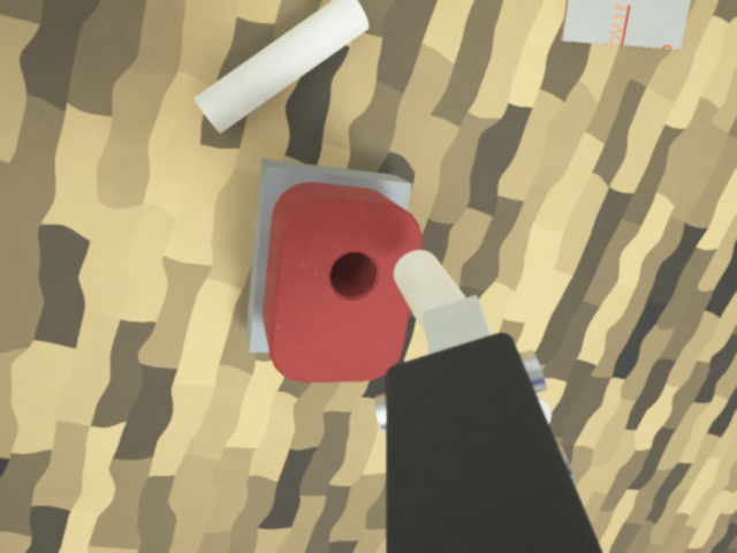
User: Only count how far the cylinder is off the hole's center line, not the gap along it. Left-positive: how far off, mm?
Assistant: -13.3 mm

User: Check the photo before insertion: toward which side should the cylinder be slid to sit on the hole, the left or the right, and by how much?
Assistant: The left, 13.3 mm

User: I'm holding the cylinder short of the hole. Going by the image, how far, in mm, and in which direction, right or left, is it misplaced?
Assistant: 13.3 mm, right

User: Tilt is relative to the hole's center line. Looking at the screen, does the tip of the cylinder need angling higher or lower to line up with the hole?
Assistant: Lower

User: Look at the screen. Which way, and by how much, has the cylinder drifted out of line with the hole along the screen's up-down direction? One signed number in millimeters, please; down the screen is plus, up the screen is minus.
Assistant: -5.4 mm

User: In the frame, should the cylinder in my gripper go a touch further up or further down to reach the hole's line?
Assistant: down

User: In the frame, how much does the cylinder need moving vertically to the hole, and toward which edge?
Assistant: 5.4 mm, toward the bottom edge

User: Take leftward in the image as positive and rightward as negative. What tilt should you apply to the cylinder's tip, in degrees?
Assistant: 2°

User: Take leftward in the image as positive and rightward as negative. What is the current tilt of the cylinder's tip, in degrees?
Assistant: -2°
